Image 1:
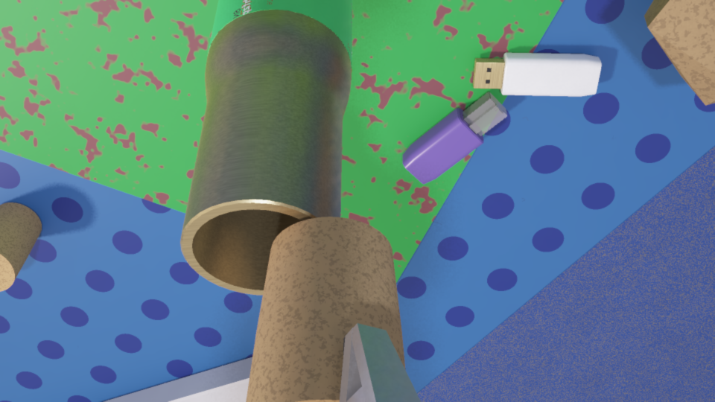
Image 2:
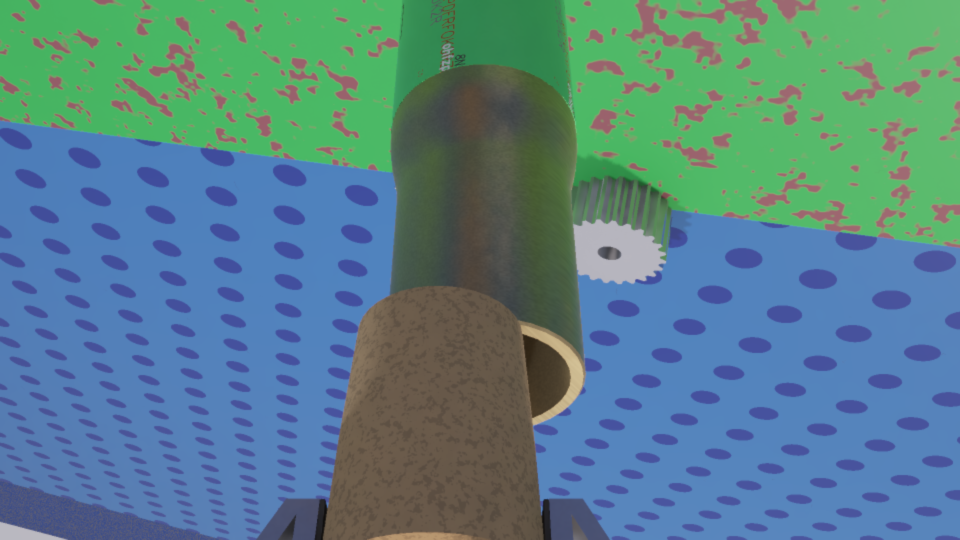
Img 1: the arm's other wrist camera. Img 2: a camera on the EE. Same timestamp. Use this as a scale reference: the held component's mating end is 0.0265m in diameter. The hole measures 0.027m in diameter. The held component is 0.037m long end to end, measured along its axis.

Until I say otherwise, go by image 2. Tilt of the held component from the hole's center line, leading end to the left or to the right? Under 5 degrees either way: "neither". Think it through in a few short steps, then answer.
Leading end at [440, 338]
30 mm back along its center line: [434, 528]
If it were straight, that would be at [434, 528]
The difference has a component of 0.0 px to the right
At about 7.88 px/mm, that's 0.0 / 7.88 = 0.0 mm
Its rear end leans asin(0.0 / 30) = 0° that way
=> neither

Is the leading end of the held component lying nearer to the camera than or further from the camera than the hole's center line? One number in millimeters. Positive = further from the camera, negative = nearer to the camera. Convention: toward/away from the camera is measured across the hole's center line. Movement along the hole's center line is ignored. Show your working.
Image 2: leading end at [440, 338], hole at [484, 381]
Image 1: leading end at [331, 255], hole at [260, 252]
Let g be the gap along the axis, d the offset away from image 2's camera, and s the offset to the right in image 2
s ≈ -6.8 mm
In image 2 it looks -6.3 mm out along the axis: 0.83 g + 0.56 d + 0.01 s = -6.3
In image 1 it looks 14.0 mm across the axis (right is positive): -0.96 d - 0.29 s = 14.0
Solving: g = 0.9 mm, d = -12.5 mm
=> -12.5
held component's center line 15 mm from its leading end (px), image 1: [330, 320]
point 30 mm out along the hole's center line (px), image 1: [246, 392]
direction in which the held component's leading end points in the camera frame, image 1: [0.00, -0.76, 0.65]
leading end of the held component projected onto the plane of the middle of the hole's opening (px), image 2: [440, 332]
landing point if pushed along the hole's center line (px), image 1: [331, 251]

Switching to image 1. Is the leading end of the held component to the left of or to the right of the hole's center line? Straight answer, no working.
right

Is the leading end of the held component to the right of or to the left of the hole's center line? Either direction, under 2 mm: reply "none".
right
